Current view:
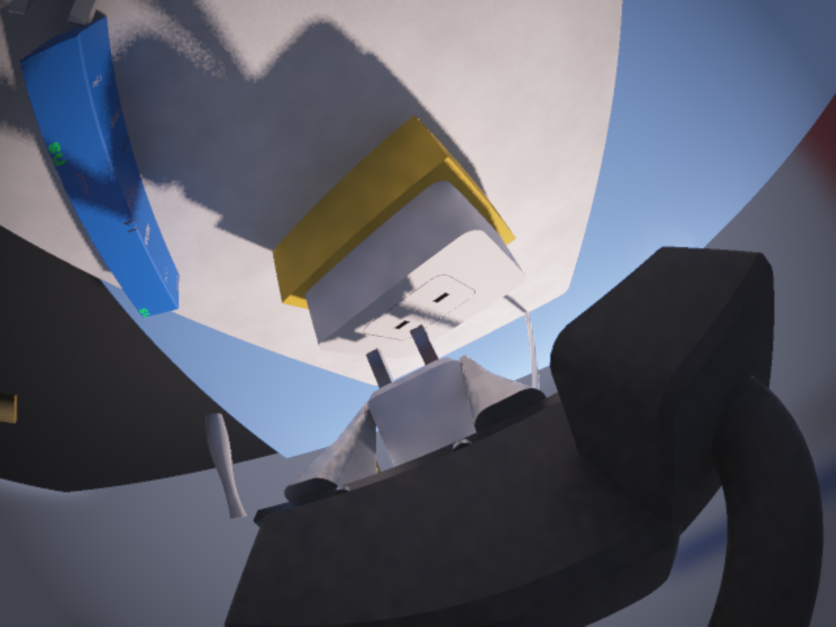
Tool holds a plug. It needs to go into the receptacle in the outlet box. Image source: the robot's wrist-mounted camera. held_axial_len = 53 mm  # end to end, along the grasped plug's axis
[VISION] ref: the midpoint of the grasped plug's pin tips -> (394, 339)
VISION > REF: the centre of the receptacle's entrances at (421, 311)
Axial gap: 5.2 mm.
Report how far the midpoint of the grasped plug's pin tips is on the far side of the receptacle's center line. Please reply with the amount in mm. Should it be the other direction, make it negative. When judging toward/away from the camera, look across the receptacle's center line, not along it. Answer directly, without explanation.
4.5

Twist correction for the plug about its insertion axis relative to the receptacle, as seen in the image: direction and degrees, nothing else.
counterclockwise 17.3°

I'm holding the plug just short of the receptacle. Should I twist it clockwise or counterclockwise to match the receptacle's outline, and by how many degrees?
Counterclockwise, 17.3 degrees.

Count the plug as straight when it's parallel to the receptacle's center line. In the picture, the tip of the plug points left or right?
left

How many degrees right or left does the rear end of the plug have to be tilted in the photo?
1.8° left.

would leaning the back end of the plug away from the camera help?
no

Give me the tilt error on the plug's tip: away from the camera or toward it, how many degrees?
Toward the camera, 2.7°

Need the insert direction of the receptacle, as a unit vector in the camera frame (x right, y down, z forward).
[-0.37, -0.83, 0.41]

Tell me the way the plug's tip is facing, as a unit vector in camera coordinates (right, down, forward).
[-0.41, -0.84, 0.36]

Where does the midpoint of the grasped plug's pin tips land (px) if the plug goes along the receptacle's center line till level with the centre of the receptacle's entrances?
(390, 329)

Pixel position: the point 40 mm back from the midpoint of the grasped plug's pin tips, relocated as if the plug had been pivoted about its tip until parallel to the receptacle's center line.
(429, 425)
